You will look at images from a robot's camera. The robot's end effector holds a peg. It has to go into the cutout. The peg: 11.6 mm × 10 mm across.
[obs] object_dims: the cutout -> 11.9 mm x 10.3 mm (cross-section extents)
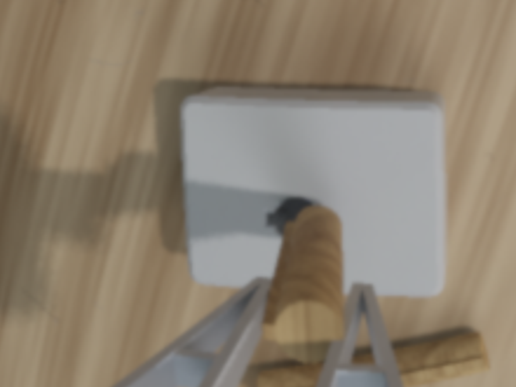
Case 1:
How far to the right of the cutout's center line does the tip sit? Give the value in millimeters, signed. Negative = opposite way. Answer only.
5.8
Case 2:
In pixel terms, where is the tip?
(318, 228)
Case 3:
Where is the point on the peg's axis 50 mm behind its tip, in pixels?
(309, 318)
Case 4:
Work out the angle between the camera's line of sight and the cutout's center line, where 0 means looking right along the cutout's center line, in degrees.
20 deg
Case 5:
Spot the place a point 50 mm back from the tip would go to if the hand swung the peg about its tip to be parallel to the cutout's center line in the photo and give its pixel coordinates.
(257, 317)
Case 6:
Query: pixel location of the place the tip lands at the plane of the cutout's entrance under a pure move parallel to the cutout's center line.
(323, 221)
